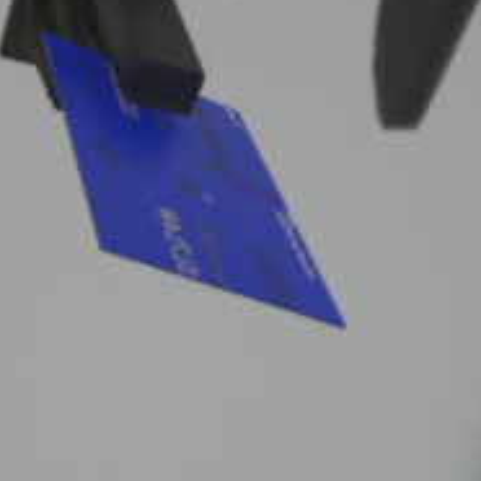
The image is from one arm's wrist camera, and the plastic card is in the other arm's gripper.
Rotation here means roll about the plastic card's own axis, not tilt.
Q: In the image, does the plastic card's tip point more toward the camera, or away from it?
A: Toward

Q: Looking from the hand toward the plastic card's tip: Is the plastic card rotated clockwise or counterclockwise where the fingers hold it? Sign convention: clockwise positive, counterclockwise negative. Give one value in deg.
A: -9

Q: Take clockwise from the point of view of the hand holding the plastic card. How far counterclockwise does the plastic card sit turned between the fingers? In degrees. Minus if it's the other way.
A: 9

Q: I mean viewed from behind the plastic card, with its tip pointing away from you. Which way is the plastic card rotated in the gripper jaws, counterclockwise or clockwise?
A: Counterclockwise

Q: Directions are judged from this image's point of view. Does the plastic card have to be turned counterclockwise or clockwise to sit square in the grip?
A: Counterclockwise
